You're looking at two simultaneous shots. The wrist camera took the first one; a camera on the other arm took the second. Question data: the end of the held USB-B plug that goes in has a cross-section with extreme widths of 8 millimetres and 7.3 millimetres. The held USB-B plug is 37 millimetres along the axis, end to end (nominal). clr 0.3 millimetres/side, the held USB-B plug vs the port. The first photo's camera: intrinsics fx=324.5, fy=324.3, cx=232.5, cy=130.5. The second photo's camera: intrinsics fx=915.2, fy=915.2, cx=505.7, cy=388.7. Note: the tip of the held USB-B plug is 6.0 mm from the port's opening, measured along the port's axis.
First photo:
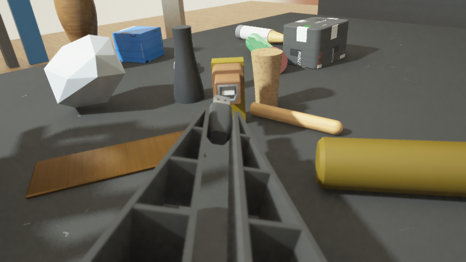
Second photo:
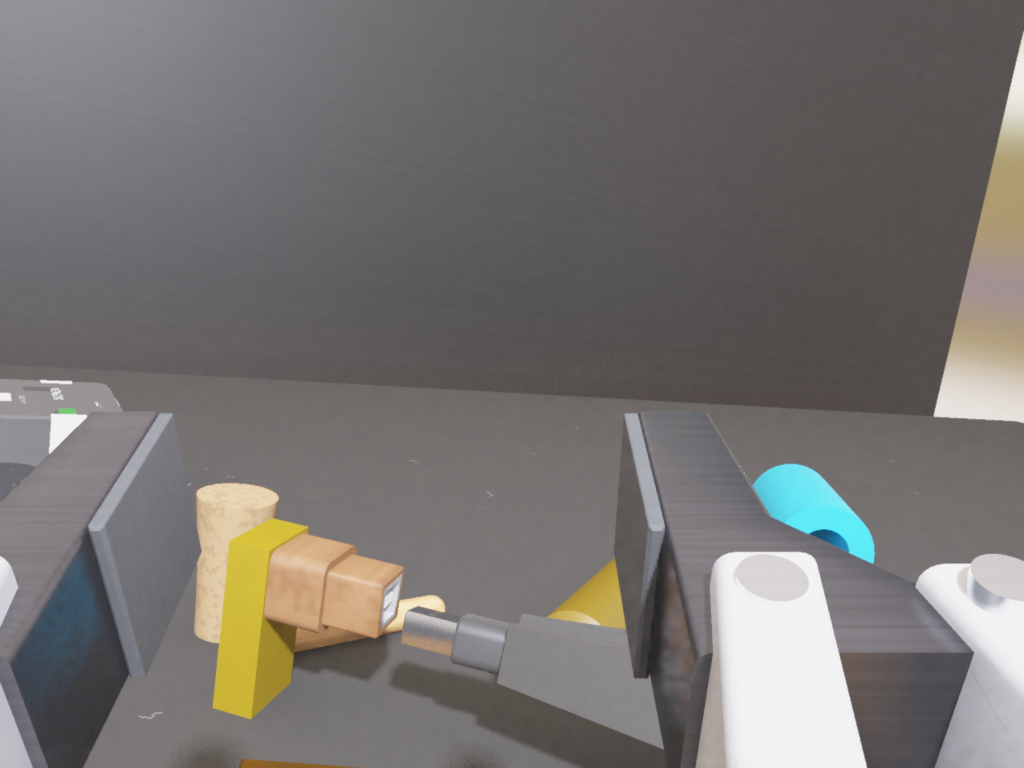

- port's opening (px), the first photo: (228, 93)
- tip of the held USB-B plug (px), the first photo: (220, 102)
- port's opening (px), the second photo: (390, 602)
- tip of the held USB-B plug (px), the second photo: (408, 624)
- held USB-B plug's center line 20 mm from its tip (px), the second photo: (494, 646)
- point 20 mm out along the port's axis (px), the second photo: (474, 623)
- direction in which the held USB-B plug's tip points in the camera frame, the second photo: [-0.96, -0.18, 0.22]
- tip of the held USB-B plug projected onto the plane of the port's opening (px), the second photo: (382, 617)
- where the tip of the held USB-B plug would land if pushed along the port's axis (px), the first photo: (221, 97)

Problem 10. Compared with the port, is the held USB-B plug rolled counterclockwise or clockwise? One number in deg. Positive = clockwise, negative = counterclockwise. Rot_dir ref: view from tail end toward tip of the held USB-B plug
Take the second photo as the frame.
13

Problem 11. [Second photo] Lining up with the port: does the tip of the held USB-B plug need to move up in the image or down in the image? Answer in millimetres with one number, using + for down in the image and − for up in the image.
-3.7

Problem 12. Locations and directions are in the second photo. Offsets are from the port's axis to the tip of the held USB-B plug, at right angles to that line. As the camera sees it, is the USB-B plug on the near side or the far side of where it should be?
the near side

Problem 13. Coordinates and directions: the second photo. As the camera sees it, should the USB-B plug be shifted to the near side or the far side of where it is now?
the far side

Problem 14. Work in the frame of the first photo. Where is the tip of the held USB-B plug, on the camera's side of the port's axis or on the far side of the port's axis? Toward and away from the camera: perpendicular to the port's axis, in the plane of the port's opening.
far side

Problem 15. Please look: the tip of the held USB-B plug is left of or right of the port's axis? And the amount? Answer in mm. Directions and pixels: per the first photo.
left, 3.7 mm

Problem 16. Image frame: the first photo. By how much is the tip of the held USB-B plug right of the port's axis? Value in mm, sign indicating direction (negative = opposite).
-3.7
